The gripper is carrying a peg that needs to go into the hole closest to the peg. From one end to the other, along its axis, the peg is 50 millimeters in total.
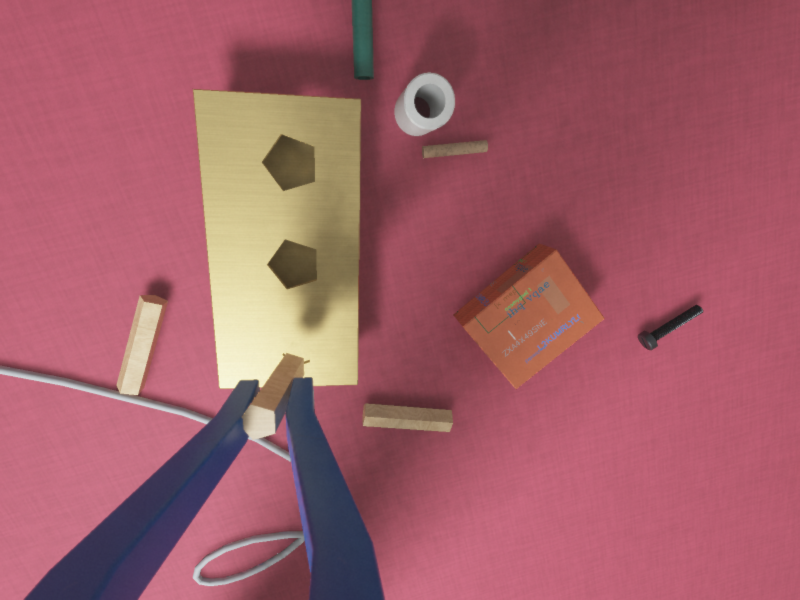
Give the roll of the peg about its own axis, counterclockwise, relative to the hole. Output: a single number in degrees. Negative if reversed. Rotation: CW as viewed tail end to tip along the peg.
1
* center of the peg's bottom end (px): [291, 366]

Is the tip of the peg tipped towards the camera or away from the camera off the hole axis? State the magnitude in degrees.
away, 2 degrees

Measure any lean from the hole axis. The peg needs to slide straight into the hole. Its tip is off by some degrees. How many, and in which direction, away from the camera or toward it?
2 degrees, away from the camera.
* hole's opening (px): [297, 354]

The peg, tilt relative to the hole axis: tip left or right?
right
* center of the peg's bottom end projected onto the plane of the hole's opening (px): [295, 350]
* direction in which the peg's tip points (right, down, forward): [-0.02, -0.22, 0.97]

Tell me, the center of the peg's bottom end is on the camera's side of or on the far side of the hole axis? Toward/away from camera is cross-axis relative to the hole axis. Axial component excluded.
camera's side

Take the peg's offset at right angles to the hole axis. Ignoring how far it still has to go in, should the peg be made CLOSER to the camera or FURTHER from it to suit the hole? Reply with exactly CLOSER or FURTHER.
FURTHER
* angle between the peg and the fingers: 7 degrees

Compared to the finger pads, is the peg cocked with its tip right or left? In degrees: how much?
right, 6 degrees
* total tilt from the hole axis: 7 degrees
